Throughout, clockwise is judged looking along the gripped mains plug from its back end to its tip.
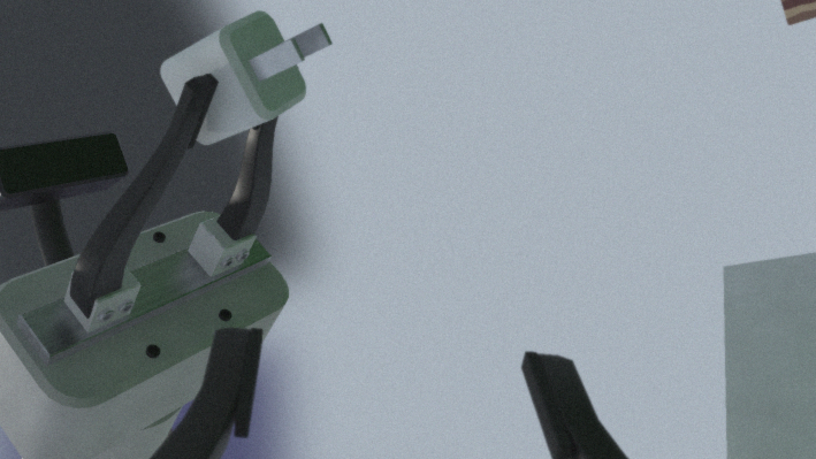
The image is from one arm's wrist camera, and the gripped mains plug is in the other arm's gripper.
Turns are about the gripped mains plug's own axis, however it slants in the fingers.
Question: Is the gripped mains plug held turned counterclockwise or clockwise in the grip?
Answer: Clockwise
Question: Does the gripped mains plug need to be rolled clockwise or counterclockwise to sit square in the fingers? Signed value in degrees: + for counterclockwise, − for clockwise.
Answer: 12
